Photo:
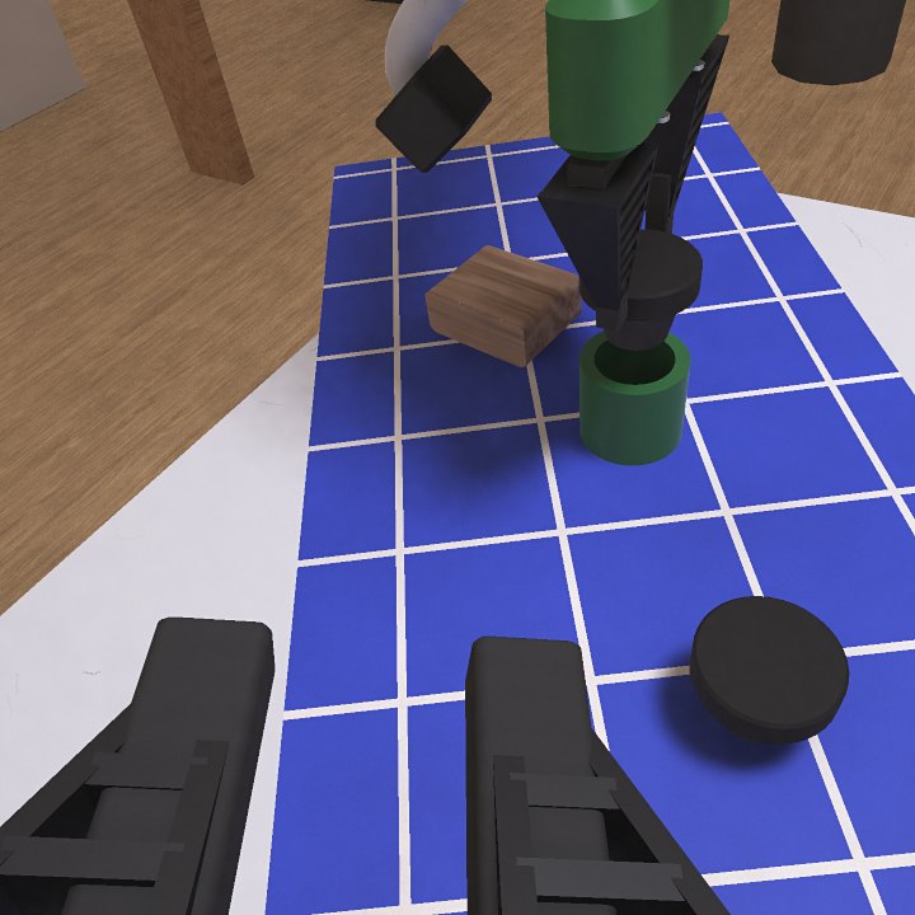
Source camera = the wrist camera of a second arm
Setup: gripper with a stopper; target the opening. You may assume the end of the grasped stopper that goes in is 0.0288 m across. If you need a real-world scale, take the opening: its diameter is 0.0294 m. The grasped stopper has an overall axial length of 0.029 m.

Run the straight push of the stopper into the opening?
Yes. It's lined up and straight, so push it straight in.
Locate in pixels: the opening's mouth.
(634,358)
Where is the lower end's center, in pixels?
(636,330)
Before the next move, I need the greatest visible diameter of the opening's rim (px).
81
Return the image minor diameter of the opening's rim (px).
51
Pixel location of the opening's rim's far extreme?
(635,333)
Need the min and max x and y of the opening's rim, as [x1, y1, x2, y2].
[594, 333, 675, 384]
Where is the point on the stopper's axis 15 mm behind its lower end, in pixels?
(638,295)
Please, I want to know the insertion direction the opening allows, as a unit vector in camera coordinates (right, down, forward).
[0.11, 0.69, 0.72]
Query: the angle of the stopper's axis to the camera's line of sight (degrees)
52
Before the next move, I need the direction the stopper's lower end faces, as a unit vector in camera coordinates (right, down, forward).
[0.11, 0.69, 0.72]
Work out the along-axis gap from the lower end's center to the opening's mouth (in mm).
13
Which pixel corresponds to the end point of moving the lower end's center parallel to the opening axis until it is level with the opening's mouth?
(634,358)
